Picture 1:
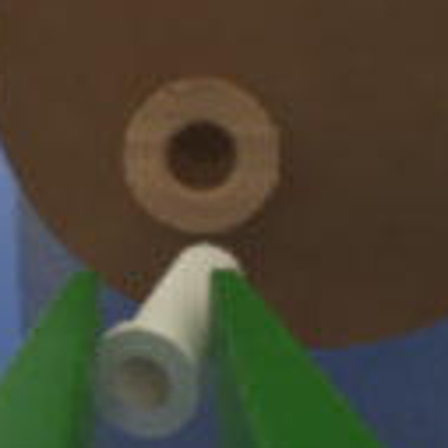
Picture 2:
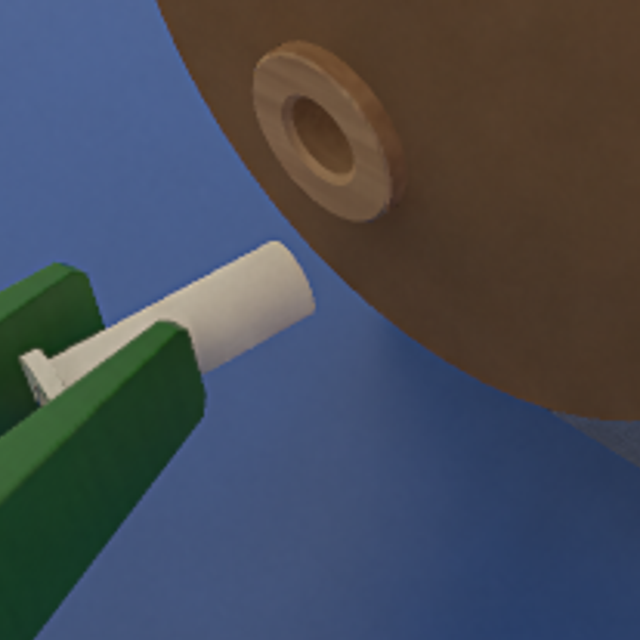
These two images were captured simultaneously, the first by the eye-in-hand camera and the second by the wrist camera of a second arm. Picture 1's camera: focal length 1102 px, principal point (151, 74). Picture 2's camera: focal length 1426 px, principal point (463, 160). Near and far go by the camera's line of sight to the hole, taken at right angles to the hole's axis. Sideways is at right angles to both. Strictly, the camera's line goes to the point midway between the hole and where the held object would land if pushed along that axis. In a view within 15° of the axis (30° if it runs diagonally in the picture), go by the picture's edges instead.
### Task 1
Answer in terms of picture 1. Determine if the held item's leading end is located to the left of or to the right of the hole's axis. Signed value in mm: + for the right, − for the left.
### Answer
3
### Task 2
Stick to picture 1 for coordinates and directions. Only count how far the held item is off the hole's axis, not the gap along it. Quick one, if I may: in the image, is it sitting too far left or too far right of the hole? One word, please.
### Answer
right
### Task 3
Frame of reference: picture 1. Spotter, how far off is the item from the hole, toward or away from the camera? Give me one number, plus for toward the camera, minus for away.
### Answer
-15 mm
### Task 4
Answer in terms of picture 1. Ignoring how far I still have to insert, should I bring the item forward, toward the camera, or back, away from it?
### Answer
I should bring it forward.
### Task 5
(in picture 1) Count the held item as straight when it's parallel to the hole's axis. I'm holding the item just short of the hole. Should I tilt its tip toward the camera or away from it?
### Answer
Away from the camera.
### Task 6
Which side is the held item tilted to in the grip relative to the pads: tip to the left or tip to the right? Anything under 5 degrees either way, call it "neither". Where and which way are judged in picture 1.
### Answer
right
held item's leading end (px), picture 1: (207, 279)
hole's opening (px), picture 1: (201, 159)
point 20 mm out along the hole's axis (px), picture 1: (195, 201)
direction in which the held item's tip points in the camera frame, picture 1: [0.29, -0.20, 0.94]
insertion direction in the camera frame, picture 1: [0.08, -0.19, 0.98]
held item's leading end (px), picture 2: (292, 277)
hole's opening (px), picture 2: (317, 140)
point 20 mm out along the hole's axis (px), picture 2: (185, 233)
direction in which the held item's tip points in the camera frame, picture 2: [0.80, -0.43, 0.41]
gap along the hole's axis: 8 mm
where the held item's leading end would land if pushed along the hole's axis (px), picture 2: (341, 239)
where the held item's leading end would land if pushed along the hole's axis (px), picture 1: (209, 258)
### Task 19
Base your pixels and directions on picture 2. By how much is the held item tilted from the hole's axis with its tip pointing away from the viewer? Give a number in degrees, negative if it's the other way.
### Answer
-9
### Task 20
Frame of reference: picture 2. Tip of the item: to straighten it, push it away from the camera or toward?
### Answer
Away
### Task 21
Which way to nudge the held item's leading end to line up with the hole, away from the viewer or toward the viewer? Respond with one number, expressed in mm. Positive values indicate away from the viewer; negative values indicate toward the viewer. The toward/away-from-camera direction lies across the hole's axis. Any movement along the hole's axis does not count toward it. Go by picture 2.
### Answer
-10
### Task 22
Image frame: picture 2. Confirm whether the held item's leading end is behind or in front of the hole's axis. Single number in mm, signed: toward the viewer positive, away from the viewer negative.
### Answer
-10
